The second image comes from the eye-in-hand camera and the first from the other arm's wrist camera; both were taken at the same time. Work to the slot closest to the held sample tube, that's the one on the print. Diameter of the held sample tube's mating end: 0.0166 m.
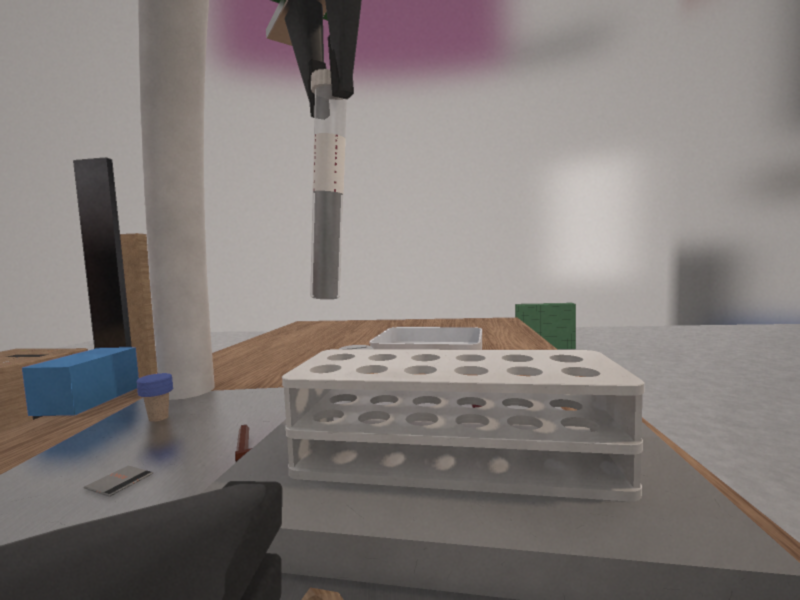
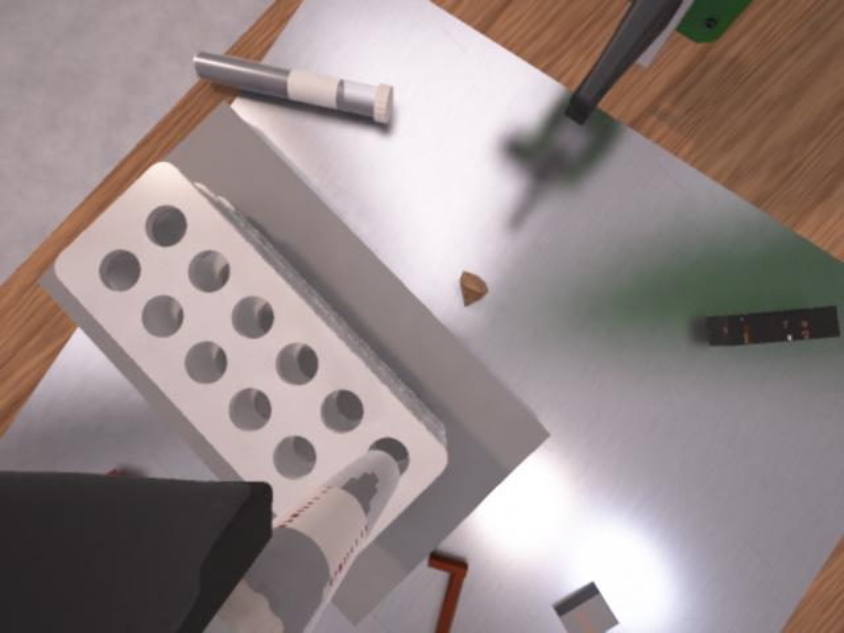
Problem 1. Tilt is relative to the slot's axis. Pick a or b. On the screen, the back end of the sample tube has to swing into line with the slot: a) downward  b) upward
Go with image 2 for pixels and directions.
a
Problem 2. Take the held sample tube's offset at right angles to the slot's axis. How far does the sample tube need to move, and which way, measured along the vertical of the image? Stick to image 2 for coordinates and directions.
5.6 mm toward the bottom
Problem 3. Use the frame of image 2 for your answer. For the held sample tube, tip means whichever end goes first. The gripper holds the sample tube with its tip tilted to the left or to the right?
The tip is tilted to the right.
